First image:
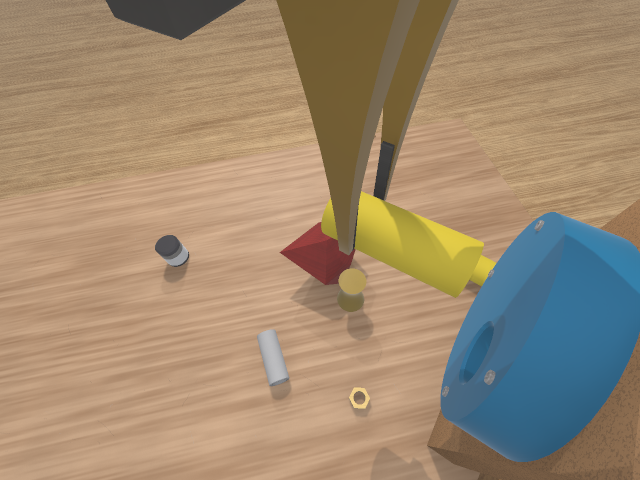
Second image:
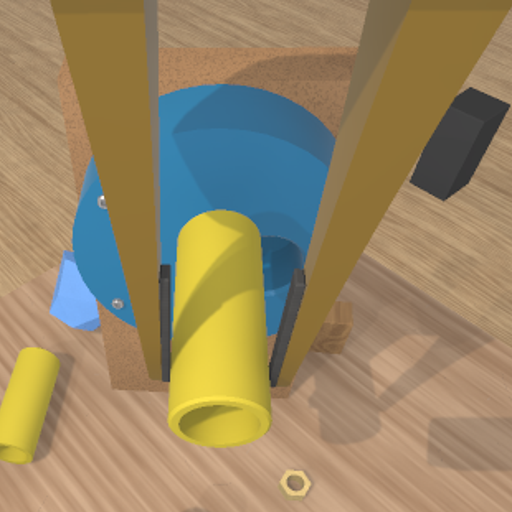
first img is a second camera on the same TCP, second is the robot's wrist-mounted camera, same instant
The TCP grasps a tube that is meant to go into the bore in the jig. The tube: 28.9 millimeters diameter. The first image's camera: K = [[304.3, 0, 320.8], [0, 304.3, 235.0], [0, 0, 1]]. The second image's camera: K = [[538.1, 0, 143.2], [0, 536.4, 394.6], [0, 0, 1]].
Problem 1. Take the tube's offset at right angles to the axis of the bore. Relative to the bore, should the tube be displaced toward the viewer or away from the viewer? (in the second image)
Away from the viewer
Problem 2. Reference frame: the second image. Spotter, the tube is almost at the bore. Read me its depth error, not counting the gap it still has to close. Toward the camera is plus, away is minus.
+35.5 mm
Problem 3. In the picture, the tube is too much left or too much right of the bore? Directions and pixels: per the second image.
Too much left
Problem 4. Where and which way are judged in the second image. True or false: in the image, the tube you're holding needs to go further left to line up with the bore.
False
